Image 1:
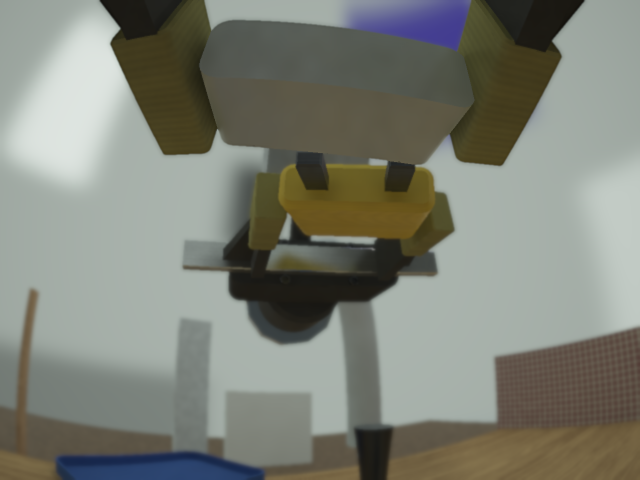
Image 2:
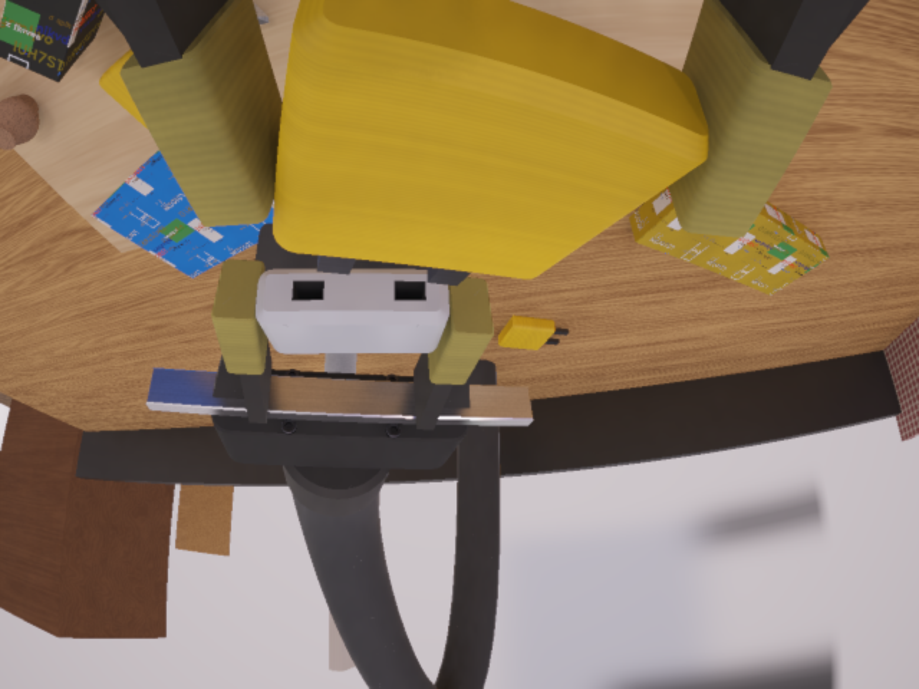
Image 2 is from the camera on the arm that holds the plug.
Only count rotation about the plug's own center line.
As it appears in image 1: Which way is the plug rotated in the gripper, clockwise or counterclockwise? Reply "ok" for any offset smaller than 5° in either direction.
ok

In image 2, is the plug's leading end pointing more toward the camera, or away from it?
Away

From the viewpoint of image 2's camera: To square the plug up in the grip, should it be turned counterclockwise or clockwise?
Clockwise

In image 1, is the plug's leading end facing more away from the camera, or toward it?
Toward

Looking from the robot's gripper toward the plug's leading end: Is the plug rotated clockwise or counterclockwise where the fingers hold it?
Counterclockwise

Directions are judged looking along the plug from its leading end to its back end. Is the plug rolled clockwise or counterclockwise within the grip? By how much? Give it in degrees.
Clockwise, 2.9°
